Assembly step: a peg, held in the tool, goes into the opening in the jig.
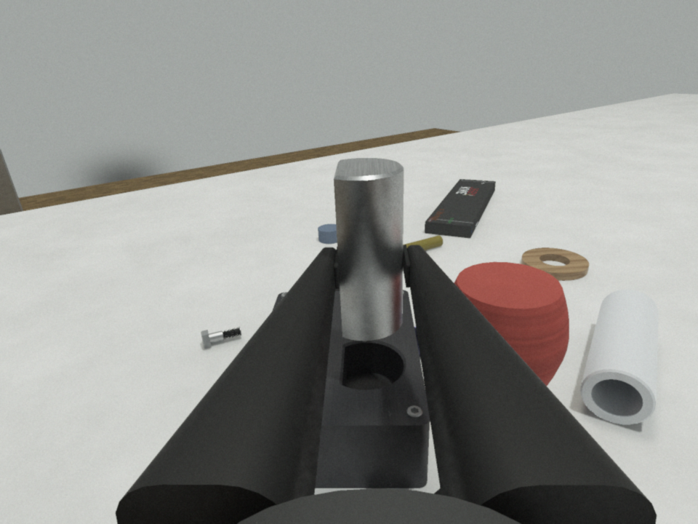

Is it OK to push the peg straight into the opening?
Yes. It's lined up and straight, so slide it straight in.
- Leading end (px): [365, 321]
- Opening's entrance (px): [365, 362]
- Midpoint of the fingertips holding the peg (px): [371, 256]
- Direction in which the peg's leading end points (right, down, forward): [0.04, 0.91, 0.42]
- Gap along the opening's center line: 21 mm
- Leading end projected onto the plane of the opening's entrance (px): [366, 362]
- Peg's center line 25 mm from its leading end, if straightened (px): [363, 267]
